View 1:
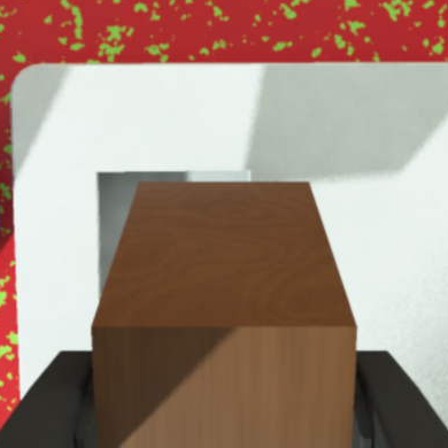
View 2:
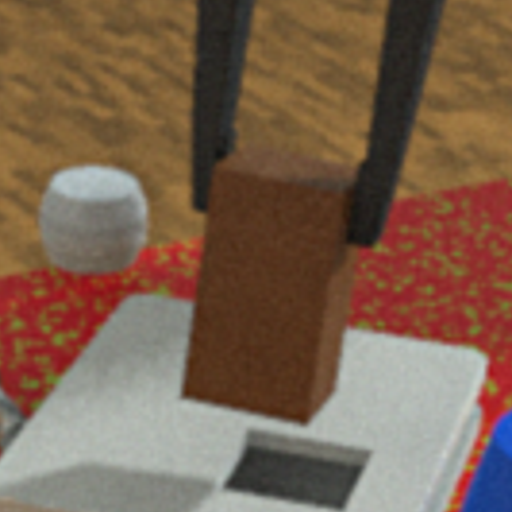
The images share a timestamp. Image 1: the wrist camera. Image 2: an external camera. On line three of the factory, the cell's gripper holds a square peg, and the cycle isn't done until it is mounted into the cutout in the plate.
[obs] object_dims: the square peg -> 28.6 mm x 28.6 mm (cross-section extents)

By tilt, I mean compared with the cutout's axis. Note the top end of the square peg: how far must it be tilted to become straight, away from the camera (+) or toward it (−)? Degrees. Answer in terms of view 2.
-10°
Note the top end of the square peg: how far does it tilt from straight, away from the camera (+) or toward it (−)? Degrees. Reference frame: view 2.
10°
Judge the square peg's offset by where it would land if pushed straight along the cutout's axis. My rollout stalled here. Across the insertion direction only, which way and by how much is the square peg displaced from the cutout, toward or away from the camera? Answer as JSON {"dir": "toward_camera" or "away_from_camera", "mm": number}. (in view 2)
{"dir": "away_from_camera", "mm": 1.0}
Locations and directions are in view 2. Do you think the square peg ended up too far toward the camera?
No
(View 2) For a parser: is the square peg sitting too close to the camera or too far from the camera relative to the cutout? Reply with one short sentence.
It is too far from the camera.
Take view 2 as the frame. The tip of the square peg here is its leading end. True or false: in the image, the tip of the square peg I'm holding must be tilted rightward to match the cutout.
True
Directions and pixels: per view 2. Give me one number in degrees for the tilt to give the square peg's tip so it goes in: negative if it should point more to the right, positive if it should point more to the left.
-5°
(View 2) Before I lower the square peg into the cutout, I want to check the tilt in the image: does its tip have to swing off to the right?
Yes
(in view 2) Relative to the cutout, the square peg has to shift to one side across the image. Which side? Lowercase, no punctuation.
right
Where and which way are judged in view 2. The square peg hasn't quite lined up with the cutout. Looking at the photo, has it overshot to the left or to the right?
It has overshot to the left.
